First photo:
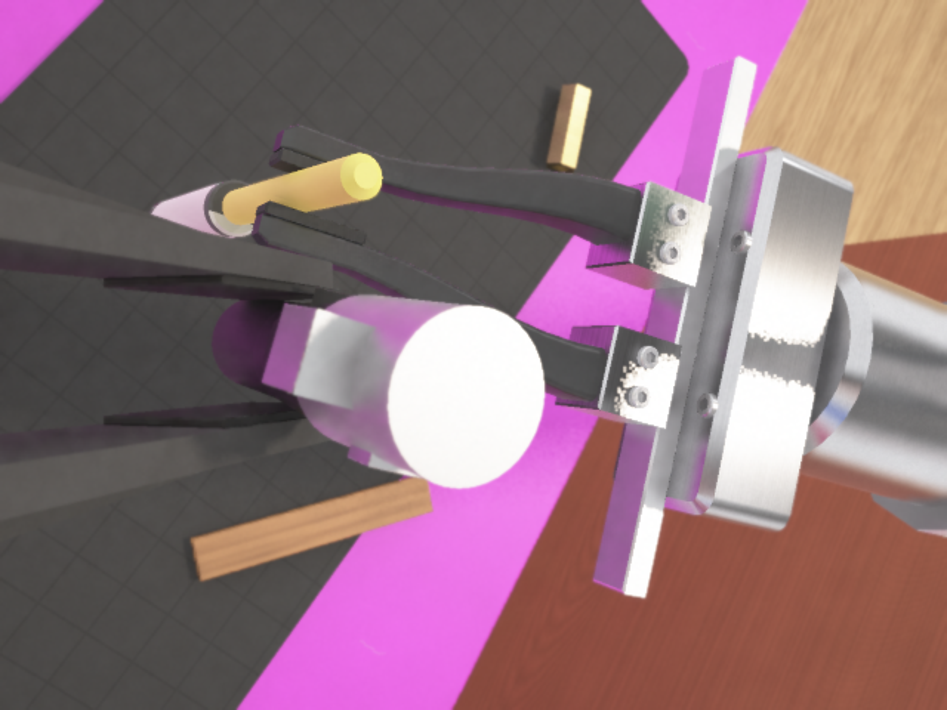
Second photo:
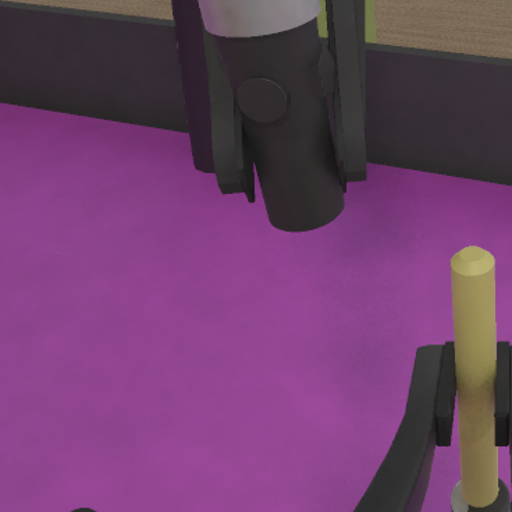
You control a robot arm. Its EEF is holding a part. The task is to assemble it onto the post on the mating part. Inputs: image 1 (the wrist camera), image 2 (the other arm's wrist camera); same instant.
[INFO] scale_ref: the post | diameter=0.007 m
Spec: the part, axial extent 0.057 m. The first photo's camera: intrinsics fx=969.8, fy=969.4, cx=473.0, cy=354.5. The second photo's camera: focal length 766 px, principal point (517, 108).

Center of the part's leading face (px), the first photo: (255, 342)
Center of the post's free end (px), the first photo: (366, 175)
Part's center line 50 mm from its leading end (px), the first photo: (432, 388)
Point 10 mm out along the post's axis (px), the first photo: (397, 167)
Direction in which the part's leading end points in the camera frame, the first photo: [-0.53, -0.10, 0.84]
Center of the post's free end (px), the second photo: (472, 253)
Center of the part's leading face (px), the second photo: (307, 210)
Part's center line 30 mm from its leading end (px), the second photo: (270, 47)
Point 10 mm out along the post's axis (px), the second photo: (470, 200)
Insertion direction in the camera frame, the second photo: [0.00, 0.89, 0.45]
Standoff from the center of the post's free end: 0.9 mm
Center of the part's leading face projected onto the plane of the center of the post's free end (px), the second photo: (307, 215)
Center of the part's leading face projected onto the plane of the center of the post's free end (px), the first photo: (253, 341)
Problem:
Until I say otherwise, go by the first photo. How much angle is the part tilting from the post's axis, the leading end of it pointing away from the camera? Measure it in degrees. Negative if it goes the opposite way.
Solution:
+0.9
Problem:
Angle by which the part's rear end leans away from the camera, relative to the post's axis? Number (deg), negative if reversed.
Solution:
-0.9
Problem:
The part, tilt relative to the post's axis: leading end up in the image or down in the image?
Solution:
Up
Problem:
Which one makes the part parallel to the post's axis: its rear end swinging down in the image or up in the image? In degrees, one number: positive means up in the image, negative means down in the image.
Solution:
+3.3
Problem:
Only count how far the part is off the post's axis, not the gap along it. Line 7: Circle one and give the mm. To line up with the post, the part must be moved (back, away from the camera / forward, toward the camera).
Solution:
Back, away from the camera, 20.9 mm
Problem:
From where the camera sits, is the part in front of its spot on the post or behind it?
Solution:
in front
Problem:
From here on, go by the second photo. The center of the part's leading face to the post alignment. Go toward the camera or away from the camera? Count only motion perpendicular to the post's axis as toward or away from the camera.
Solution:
Toward
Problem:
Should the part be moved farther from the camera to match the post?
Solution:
No
